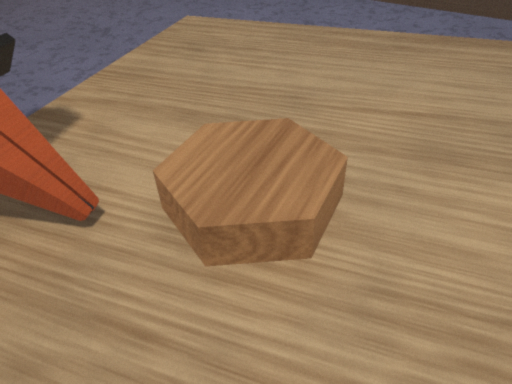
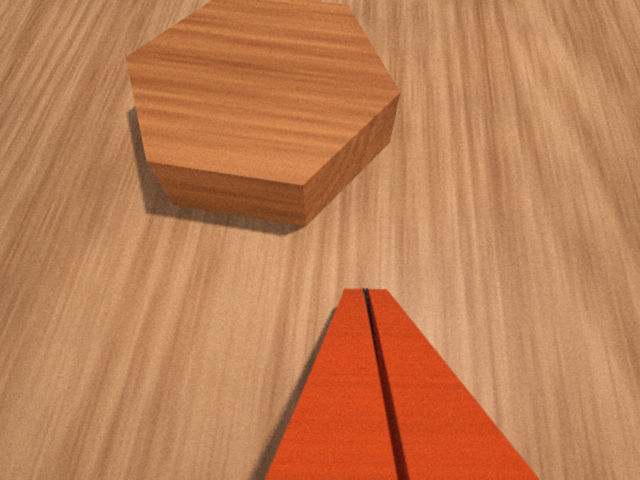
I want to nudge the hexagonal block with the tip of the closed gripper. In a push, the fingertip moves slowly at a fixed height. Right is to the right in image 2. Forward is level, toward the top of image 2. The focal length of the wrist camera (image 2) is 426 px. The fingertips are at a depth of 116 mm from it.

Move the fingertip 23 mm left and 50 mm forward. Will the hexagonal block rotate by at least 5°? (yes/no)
no
